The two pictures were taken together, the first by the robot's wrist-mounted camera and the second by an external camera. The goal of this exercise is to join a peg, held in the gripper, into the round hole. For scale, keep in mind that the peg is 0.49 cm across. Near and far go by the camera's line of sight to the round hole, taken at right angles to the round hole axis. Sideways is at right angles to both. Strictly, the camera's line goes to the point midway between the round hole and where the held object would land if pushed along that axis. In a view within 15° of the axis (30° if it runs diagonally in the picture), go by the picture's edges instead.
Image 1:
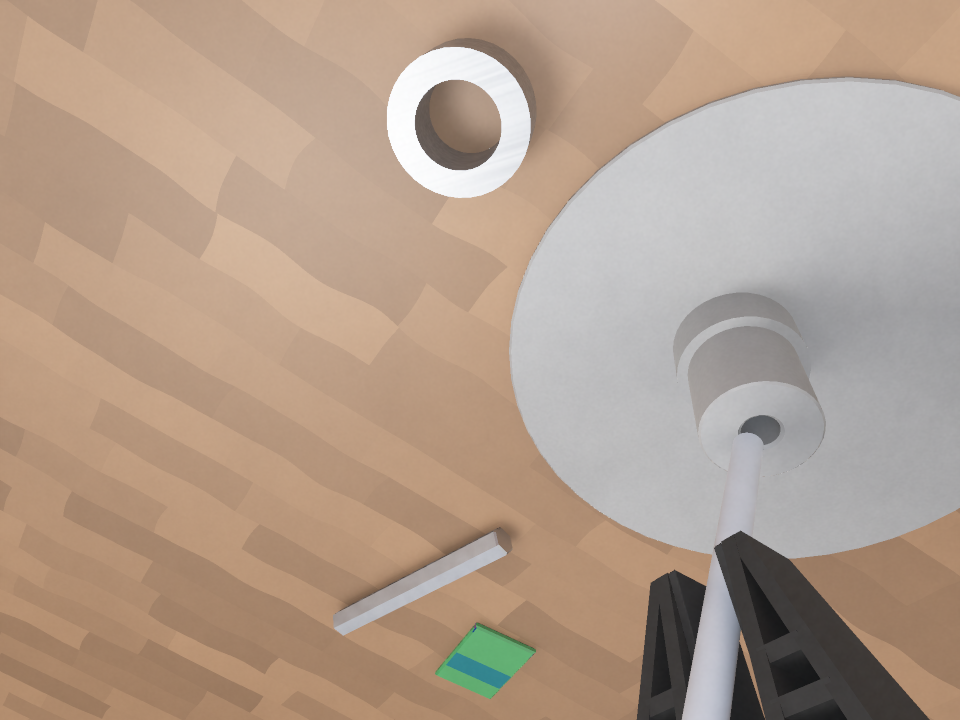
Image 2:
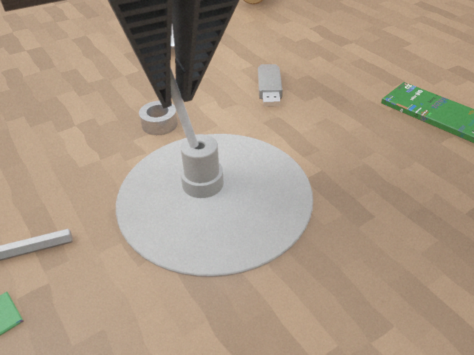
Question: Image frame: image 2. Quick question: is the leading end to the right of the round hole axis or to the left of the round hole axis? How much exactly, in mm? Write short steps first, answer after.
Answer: Leading end at x=194, y=145, round hole at x=199, y=145
Gap along the axis ≈ 0.7 mm
Pushed straight in, it lands at x=194, y=146
Its miss has a component of 4.8 px to the left
Scale that way ≈ 1.85 px/mm
Offset = 4.8 / 1.85 = 2.6 mm
Answer: Left, 2.6 mm
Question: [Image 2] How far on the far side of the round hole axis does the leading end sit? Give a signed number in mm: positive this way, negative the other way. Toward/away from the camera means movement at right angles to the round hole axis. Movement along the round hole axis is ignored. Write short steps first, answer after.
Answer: Image 2: leading end at x=194, y=145, round hole at x=199, y=145
Image 1: leading end at x=748, y=443, round hole at x=761, y=432
Let g be the gap along the axis, d the offset away from image 2's camera, and s the offset to the right in image 2
s ≈ -2.6 mm
In image 2 it looks 0.0 mm out along the axis: 0.78 g + 0.62 d = 0.0
In image 1 it looks 1.3 mm out along the axis: 0.63 g - 0.78 d - 0.08 s = 1.3
Solving: g = 0.7 mm, d = -0.9 mm
Answer: -0.9
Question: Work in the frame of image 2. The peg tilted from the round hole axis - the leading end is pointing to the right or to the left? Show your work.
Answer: Leading end at x=194, y=145
30 mm back along its center line: x=176, y=96
If it were straight, that would be at x=189, y=98
The difference has a component of 12.6 px to the left
At about 2.02 px/mm, that's 12.6 / 2.02 = 6.2 mm
Its rear end leans asin(6.2 / 30) = 12° that way, so its leading end points to the right
Answer: Right
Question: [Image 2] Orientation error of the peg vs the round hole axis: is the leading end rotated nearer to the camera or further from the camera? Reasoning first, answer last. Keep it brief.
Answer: Leading end at x=194, y=145
30 mm back along its center line: x=176, y=96
If it were straight, that would be at x=189, y=98
The difference has a component of 4.3 px further from the camera
At about 1.1 px/mm, that's 4.3 / 1.1 = 3.9 mm
Its rear end leans asin(3.9 / 30) = 7° that way, so its leading end points nearer to the camera
Answer: Nearer
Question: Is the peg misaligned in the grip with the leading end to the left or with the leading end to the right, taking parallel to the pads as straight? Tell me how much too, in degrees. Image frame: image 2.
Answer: Right, 9 degrees
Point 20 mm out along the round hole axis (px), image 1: x=787, y=517
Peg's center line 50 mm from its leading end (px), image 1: x=709, y=697
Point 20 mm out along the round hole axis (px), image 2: x=196, y=114
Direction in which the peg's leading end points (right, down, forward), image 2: [0.24, 0.78, 0.58]
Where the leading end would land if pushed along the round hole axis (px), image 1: x=747, y=441
